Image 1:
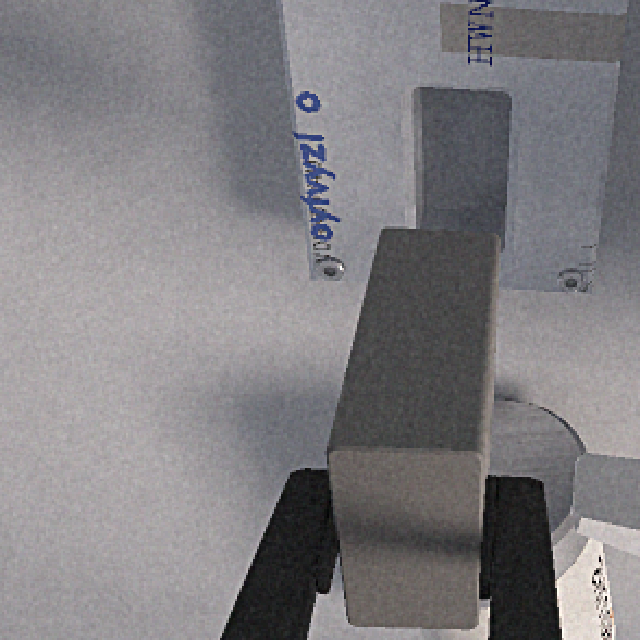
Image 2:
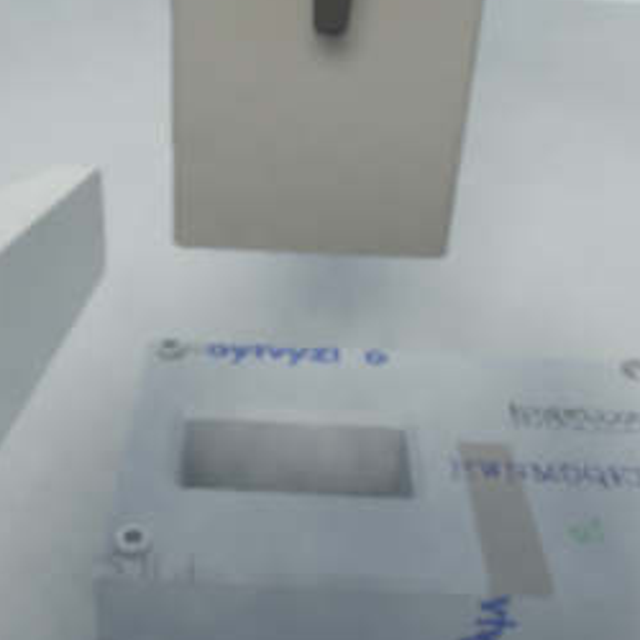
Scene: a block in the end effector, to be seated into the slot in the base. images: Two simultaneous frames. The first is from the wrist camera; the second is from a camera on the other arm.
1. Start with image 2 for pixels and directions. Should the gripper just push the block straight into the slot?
Yes. It's lined up and straight, so slide it straight in.
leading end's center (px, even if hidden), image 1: (441, 321)
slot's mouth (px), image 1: (460, 180)
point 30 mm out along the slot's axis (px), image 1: (448, 268)
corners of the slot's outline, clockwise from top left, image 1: (410, 90), (511, 97), (504, 259), (415, 254)
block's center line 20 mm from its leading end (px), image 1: (429, 406)
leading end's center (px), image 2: (308, 226)
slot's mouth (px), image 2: (295, 448)
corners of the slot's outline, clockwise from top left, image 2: (185, 409), (404, 419), (416, 491), (174, 480)
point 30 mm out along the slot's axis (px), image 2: (304, 305)
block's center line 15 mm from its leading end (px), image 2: (314, 135)
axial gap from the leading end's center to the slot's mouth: 44 mm
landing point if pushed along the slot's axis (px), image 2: (293, 447)
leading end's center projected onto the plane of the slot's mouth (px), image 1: (460, 181)
